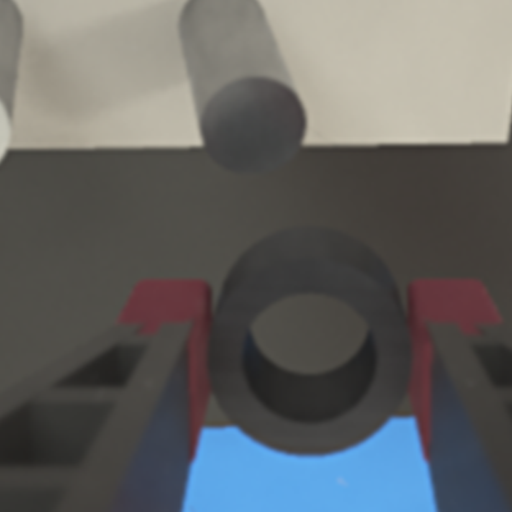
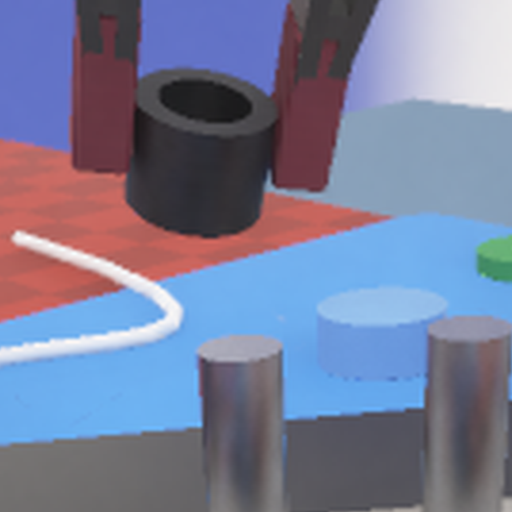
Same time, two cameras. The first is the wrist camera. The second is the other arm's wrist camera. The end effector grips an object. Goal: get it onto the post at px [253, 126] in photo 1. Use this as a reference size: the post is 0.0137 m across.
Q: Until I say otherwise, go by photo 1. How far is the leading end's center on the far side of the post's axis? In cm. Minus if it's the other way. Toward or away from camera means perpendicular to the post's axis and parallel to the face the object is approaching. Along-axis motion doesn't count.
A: 1.76
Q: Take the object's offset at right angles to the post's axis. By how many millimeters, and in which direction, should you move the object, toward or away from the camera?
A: 17.6 mm toward the camera
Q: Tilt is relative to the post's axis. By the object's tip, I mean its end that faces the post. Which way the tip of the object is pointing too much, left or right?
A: It points too much to the right.
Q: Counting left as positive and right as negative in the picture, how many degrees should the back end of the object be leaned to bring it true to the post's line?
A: -5°
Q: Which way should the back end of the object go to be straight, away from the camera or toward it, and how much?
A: Away from the camera, 18 degrees.
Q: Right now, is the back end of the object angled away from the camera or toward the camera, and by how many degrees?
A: Toward the camera, 18 degrees
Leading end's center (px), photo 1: (309, 315)
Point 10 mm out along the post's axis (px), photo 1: (264, 160)
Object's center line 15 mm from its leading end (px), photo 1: (309, 357)
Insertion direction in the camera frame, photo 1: [-0.17, -0.42, 0.89]
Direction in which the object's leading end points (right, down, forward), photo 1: [0.00, -0.16, 0.99]
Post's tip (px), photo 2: (239, 347)
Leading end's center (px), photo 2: (192, 202)
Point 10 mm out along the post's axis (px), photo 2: (236, 282)
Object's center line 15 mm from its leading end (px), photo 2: (204, 105)
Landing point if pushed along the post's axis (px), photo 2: (200, 320)
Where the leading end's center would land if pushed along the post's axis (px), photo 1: (286, 241)
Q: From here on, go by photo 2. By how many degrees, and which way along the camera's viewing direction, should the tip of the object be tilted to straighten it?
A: 15° toward the camera
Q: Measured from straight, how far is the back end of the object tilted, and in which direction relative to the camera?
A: 15°, toward the camera
